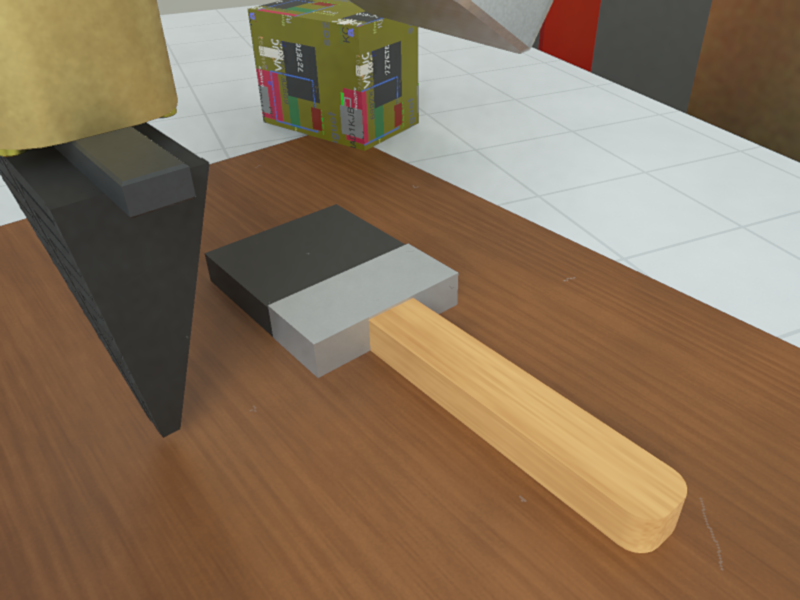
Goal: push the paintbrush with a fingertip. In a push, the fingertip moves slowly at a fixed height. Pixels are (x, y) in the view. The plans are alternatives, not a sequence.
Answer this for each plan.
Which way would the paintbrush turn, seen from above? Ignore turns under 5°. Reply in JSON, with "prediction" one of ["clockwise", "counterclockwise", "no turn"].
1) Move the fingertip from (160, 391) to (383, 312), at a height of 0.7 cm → {"prediction": "no turn"}
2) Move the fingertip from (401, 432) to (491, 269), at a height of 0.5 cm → {"prediction": "counterclockwise"}
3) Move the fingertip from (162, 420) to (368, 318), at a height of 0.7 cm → {"prediction": "no turn"}
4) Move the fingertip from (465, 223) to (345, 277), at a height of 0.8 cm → {"prediction": "counterclockwise"}
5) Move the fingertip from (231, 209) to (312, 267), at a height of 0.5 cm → {"prediction": "no turn"}
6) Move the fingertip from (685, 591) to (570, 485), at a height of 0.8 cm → {"prediction": "no turn"}
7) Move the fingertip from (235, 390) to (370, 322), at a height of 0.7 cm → {"prediction": "no turn"}
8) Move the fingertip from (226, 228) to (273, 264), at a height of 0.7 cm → {"prediction": "no turn"}
